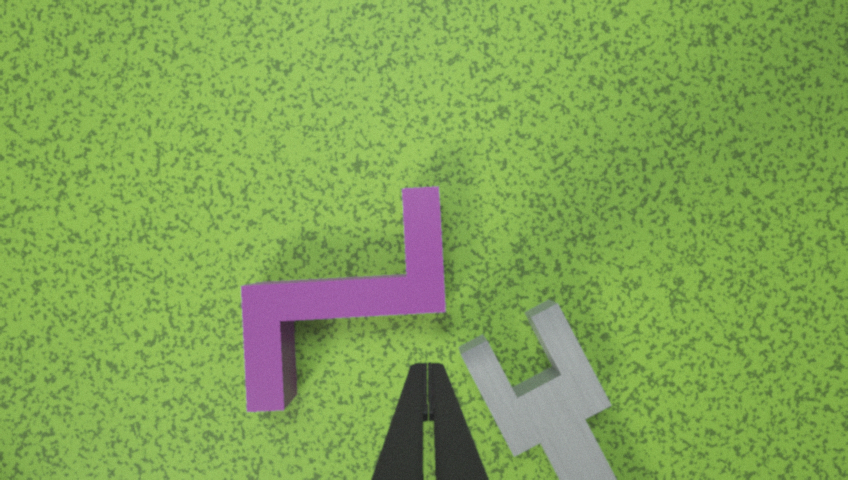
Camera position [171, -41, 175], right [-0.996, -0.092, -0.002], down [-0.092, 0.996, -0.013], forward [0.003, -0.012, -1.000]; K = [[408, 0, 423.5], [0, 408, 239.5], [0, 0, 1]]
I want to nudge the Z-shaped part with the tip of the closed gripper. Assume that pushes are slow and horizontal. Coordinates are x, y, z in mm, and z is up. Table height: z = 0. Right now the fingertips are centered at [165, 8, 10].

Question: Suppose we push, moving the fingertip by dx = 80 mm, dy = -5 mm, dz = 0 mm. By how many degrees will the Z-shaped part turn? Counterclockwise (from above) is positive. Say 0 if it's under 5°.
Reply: -20
